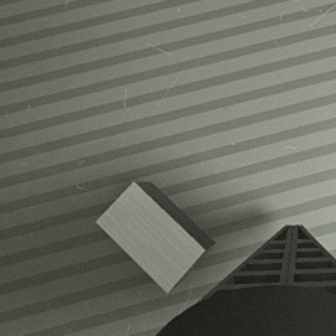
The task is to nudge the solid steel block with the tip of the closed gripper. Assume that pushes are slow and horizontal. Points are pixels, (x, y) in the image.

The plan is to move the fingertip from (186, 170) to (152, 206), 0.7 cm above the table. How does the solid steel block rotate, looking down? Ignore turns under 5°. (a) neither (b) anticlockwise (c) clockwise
b
